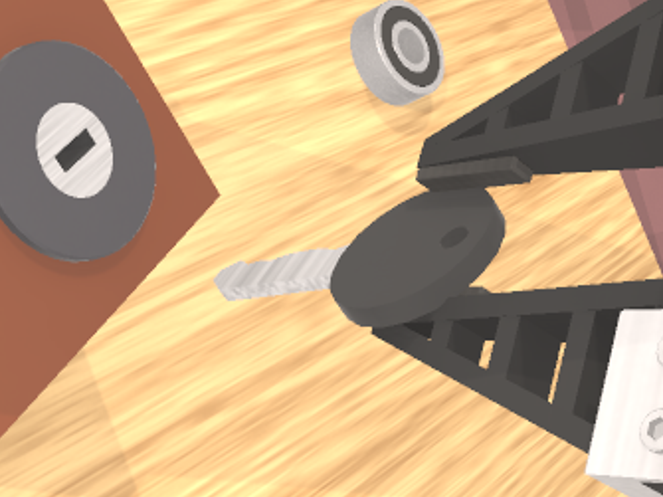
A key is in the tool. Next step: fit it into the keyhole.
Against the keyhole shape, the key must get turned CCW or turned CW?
CW

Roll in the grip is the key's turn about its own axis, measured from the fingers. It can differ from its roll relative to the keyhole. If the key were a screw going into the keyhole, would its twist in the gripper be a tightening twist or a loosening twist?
It would be a tightening twist of 24 degrees.

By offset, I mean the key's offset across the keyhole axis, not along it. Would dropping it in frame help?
No

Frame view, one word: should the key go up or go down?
up

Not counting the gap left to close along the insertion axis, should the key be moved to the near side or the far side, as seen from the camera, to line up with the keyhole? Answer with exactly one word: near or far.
near

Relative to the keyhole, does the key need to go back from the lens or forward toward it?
Forward toward the lens, 14 mm.

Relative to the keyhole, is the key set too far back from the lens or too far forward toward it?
Too far back from the lens, 14 mm.

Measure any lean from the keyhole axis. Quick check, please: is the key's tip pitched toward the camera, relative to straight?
No
